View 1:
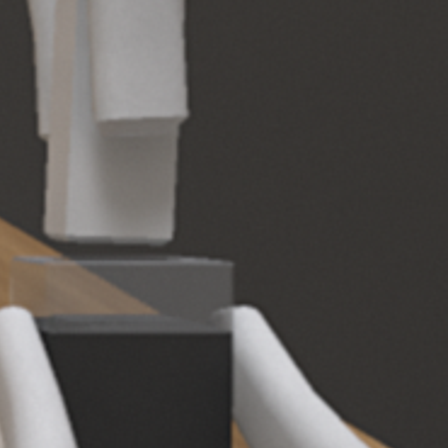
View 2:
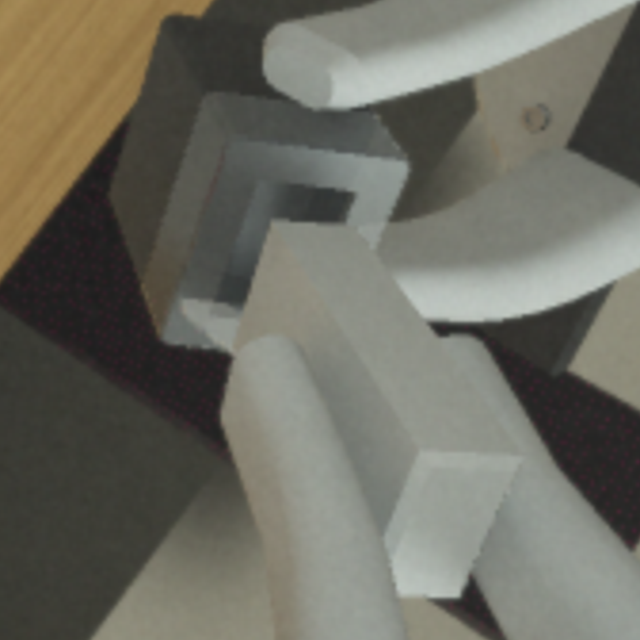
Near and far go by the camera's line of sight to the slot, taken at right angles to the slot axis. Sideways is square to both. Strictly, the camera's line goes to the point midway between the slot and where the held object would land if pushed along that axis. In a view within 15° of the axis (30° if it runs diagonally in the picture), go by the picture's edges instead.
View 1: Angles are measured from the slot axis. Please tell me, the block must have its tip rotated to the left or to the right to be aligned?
To the right.
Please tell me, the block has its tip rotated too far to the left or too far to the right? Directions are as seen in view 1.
Too far to the left.
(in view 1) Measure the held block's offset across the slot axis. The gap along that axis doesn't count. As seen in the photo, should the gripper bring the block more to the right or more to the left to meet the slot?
It should bring it more to the right.
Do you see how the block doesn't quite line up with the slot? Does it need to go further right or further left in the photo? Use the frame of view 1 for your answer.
It needs to go further right.
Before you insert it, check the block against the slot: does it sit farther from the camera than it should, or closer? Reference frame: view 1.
Closer
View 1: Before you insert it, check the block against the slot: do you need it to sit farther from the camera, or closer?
Farther
